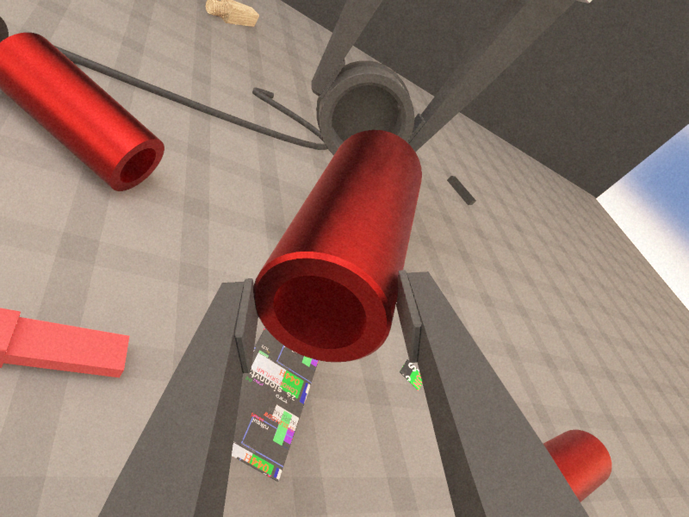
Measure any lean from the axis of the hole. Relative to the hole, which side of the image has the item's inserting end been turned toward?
Right
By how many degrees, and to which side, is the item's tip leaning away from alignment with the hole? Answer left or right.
16 degrees, right
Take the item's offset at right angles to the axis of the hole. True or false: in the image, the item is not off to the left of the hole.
False
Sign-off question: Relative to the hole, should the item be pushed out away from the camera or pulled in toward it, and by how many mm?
Out away from the camera, 1 mm
